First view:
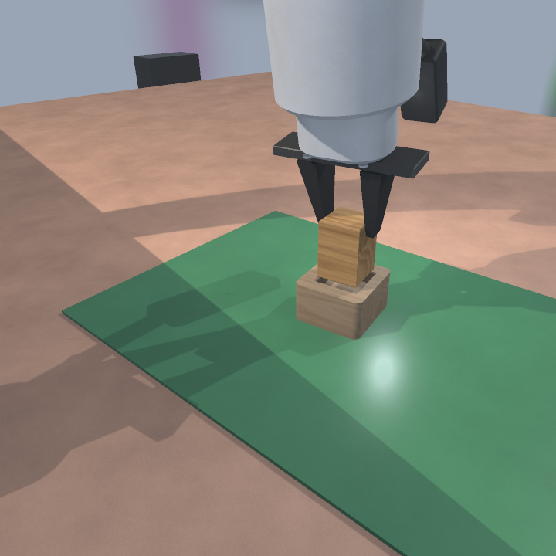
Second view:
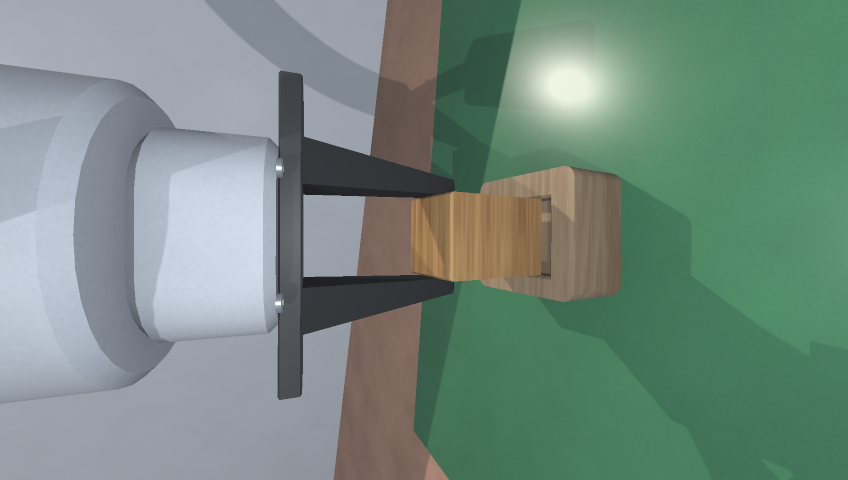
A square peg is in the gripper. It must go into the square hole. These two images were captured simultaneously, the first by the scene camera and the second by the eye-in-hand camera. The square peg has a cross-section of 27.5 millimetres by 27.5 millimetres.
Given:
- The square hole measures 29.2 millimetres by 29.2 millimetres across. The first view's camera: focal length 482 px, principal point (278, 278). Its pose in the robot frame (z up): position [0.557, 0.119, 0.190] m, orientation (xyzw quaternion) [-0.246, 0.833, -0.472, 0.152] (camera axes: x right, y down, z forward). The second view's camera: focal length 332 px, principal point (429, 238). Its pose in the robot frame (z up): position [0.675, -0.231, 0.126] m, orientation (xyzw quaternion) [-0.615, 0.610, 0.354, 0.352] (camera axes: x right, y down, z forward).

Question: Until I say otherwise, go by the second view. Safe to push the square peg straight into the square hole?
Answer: Yes. It's lined up and straight, so push it straight in.
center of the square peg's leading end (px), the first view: (345, 273)
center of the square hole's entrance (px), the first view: (345, 276)
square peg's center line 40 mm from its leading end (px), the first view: (349, 217)
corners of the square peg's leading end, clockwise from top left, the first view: (318, 276), (337, 260), (372, 270), (355, 287)
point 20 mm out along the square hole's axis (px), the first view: (347, 249)
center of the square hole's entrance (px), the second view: (519, 236)
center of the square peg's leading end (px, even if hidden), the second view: (515, 236)
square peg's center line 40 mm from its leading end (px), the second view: (428, 236)
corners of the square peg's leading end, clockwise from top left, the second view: (493, 206), (541, 201), (540, 272), (493, 266)
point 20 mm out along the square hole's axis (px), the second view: (480, 236)
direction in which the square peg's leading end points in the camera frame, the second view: [0.86, 0.00, 0.50]
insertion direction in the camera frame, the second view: [0.87, 0.00, 0.50]
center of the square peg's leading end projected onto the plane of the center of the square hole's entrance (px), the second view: (519, 236)
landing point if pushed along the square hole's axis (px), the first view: (345, 276)
